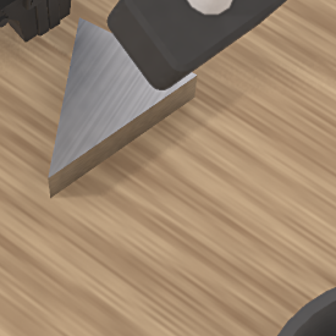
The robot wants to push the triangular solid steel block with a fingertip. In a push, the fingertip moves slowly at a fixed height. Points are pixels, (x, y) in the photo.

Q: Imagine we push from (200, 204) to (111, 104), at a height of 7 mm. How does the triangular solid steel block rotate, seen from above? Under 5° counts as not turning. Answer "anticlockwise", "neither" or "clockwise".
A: neither
